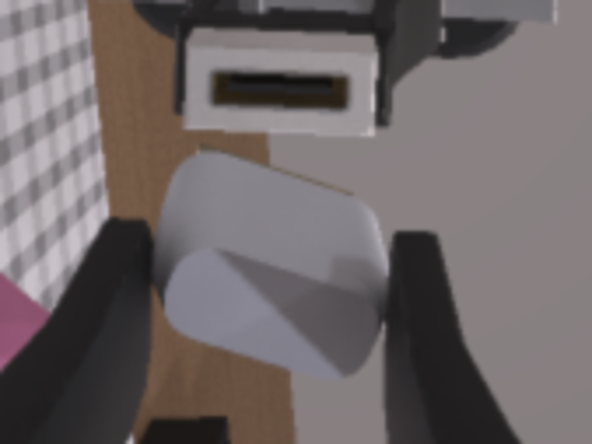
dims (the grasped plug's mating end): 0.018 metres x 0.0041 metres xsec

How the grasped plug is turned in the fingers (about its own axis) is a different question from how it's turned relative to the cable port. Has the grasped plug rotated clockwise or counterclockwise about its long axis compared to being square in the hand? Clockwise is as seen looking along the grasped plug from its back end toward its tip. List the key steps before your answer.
Across its tip, its midline runs from (194, 157) to (348, 209)
Square in the fingers, that would run from (189, 182) to (353, 185)
So it's rolled about 18° clockwise
Final answer: Clockwise
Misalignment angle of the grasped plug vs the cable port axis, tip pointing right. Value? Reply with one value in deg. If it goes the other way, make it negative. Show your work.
Tip at (271, 183)
20 mm back along its center line: (272, 271)
If it were straight, that would be at (262, 270)
The difference has a component of 10.0 px right
At about 11.26 px/mm, that's 10.0 / 11.26 = 0.9 mm
Its back end leans asin(0.9 / 20) = 3° that way, so its tip points left
Final answer: -3
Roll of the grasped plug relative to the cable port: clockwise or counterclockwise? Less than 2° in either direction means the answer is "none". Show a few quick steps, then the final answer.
Across its tip, its midline runs from (194, 157) to (348, 209)
Matched to the cable port, that would run from (189, 182) to (353, 185)
So it's rolled about 18° clockwise
Final answer: Clockwise
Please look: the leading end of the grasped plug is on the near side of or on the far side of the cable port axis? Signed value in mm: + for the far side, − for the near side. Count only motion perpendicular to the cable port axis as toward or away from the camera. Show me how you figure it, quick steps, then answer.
Tip at (271, 183), cable port at (280, 90)
Gap along the axis ≈ 26.0 mm
Pushed straight in, it lands at (279, 110)
Its miss has a component of 19.8 px to the far side
Scale that way ≈ 7.03 px/mm
Offset = 19.8 / 7.03 = 2.8 mm
Final answer: 2.8
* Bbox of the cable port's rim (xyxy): [211, 71, 348, 109]
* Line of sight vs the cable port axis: 17°
